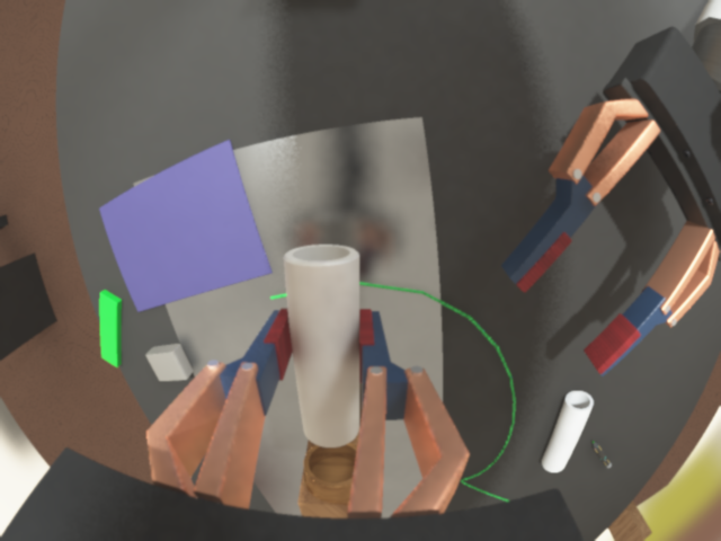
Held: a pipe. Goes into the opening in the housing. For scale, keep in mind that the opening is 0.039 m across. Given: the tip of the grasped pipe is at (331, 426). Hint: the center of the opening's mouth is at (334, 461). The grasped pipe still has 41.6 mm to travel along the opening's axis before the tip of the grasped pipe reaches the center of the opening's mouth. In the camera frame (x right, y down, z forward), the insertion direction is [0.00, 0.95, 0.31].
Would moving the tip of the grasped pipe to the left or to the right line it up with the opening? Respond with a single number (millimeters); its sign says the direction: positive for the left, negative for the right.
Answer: -0.3

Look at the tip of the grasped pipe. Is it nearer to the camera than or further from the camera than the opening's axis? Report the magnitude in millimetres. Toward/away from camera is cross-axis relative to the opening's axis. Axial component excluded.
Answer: 1.0 mm nearer

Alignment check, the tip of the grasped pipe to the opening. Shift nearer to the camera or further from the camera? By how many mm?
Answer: 1.0 mm further

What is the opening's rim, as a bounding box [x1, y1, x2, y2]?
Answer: [308, 442, 360, 482]

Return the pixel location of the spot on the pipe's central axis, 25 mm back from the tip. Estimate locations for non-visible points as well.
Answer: (329, 399)

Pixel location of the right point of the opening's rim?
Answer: (360, 459)

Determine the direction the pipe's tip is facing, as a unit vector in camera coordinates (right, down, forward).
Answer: [0.00, 0.95, 0.31]

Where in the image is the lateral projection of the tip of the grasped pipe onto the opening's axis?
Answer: (331, 425)

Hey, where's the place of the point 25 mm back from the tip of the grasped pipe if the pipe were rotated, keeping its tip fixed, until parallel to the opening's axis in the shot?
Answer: (329, 399)

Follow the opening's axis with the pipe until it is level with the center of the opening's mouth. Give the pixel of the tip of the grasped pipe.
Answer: (334, 463)

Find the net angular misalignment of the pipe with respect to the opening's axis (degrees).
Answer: 0
